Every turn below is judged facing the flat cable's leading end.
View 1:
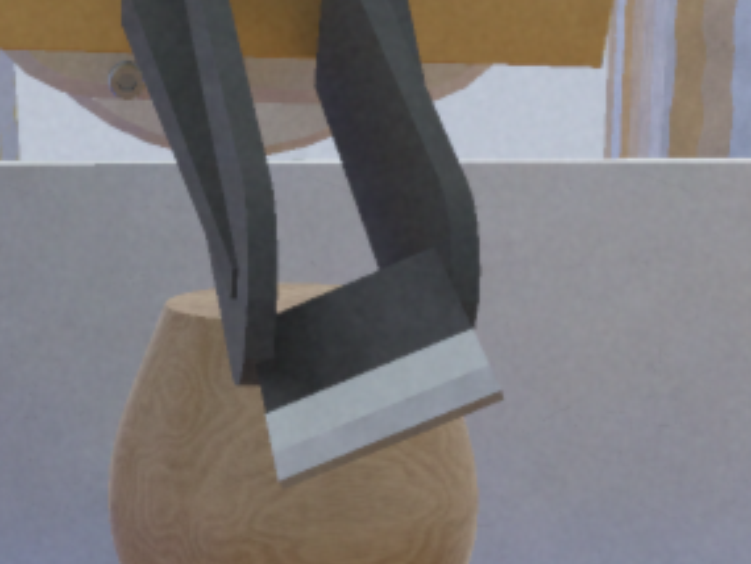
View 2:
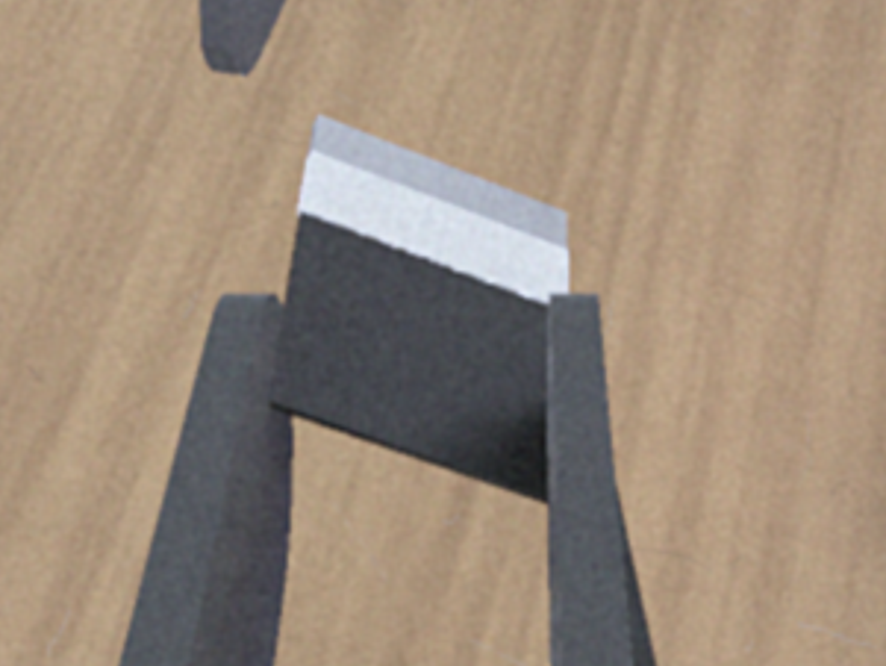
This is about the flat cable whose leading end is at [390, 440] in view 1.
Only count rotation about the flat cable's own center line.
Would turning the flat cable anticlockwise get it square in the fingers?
No
